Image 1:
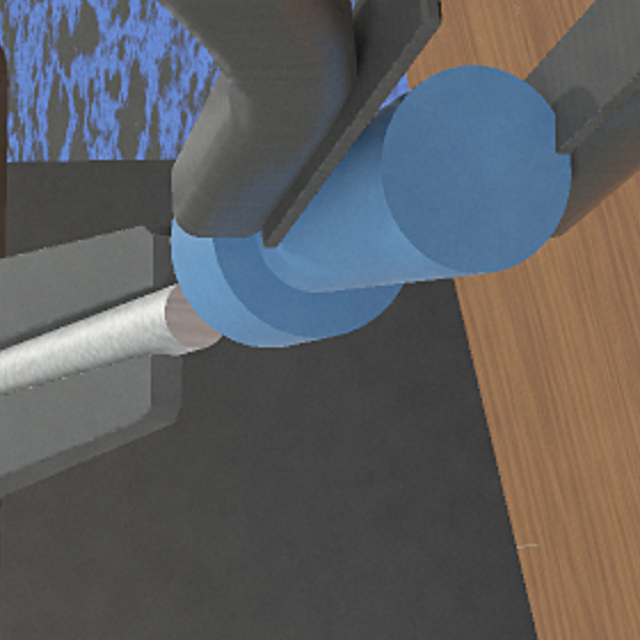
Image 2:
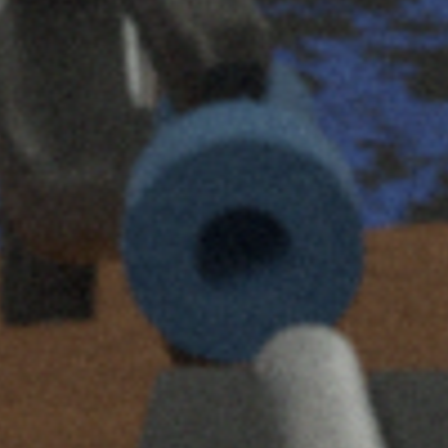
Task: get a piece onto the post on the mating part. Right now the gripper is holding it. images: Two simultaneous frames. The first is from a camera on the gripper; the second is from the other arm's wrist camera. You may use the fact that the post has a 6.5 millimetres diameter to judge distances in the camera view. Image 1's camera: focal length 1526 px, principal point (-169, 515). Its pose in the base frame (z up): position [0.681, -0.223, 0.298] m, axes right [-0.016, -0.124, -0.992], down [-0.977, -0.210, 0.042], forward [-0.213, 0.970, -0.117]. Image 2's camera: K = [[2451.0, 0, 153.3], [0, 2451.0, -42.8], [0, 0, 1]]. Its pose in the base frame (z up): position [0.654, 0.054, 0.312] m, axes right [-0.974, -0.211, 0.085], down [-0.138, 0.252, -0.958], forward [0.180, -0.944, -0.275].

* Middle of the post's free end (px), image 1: (196, 313)
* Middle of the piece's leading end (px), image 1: (266, 245)
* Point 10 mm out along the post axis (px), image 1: (249, 296)
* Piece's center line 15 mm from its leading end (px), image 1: (359, 211)
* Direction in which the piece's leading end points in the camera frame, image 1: [-0.17, -0.01, 0.99]
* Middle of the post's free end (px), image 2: (306, 376)
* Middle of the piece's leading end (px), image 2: (244, 253)
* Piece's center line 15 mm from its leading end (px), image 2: (239, 184)
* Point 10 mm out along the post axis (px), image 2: (293, 325)
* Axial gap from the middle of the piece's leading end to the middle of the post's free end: 17.7 mm
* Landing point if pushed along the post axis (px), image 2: (261, 335)
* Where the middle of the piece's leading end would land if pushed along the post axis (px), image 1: (170, 282)

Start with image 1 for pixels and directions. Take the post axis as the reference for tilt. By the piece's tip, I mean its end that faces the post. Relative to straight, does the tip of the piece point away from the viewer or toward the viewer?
away

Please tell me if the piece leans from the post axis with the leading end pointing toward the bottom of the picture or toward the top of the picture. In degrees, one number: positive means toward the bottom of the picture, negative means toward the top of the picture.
-1

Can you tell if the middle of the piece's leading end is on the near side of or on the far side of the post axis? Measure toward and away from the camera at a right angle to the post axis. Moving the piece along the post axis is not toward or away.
Near side

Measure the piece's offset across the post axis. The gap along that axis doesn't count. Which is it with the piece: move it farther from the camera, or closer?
Move it farther from the camera, 1.4 mm.

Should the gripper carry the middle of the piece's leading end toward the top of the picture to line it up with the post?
No

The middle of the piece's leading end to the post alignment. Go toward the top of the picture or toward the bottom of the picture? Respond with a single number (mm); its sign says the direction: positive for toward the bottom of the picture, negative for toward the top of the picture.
3.6

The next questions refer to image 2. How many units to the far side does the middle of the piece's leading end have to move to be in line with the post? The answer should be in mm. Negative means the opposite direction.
3.3

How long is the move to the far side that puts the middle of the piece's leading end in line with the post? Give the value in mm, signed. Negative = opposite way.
3.3

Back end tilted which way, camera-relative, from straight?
Toward the camera.

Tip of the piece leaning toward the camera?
No
